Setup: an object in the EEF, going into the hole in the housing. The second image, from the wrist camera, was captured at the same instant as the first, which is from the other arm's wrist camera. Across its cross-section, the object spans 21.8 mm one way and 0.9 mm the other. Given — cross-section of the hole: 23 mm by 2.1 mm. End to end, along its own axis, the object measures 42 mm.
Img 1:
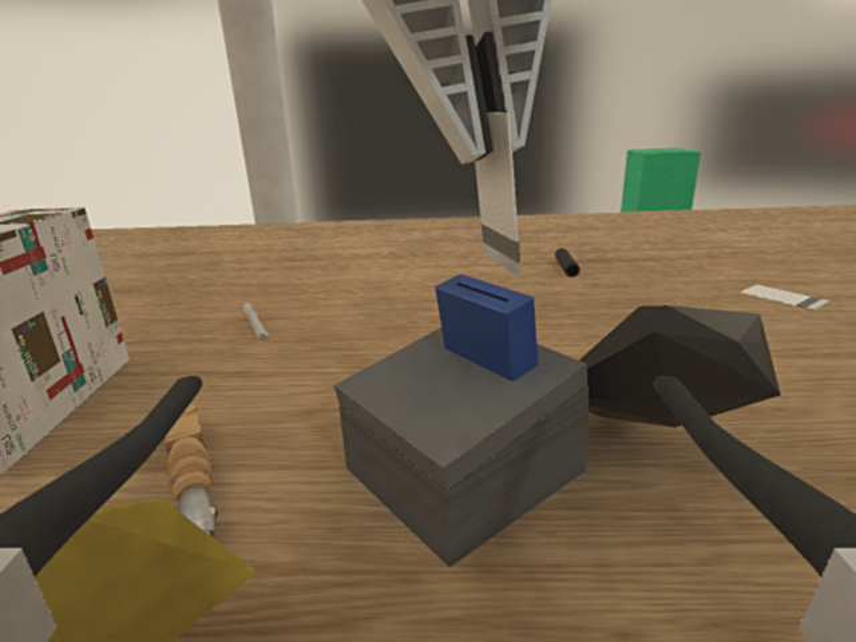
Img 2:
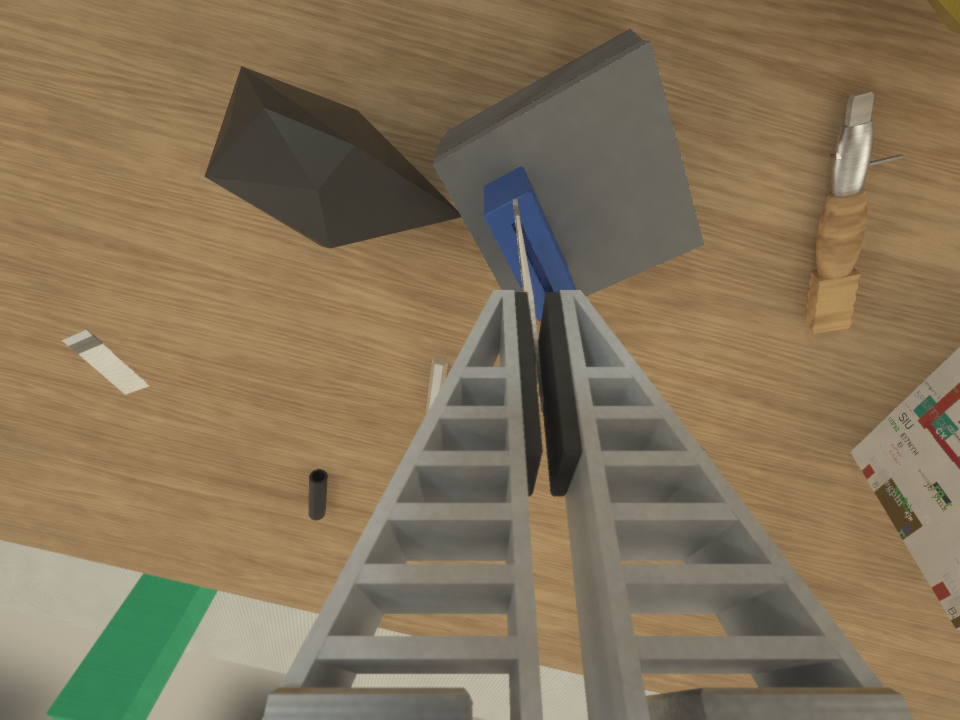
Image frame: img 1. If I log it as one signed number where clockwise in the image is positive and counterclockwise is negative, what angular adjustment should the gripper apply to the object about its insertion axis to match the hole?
-19°

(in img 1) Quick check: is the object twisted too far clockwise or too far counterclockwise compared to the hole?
clockwise
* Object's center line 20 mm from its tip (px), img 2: [526, 290]

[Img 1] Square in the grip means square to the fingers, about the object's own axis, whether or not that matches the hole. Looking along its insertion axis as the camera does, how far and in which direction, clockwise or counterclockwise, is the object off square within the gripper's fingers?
It's 9° counterclockwise off square in the fingers.

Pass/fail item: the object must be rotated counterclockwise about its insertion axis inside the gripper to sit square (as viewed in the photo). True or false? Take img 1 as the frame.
False
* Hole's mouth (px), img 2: [535, 262]

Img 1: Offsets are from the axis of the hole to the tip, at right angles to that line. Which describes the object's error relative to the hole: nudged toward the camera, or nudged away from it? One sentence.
It's nudged toward the camera.

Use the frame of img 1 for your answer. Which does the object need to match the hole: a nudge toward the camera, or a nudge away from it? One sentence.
It needs a nudge away from the camera.

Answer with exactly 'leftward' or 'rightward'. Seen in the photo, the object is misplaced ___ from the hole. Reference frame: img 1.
rightward
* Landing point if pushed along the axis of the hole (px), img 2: [517, 230]

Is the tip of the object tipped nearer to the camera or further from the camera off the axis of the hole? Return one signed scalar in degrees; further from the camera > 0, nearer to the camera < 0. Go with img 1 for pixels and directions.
-1
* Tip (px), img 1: [501, 264]
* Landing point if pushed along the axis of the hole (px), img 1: [504, 298]
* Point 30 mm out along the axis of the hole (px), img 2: [549, 324]
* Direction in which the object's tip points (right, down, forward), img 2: [0.01, -0.59, 0.81]
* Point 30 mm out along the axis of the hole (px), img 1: [470, 198]
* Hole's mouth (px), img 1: [481, 291]
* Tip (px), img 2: [520, 248]
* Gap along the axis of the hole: 11 mm

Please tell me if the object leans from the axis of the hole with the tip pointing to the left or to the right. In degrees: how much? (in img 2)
0 degrees

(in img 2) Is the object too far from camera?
No

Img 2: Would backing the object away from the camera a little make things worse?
No
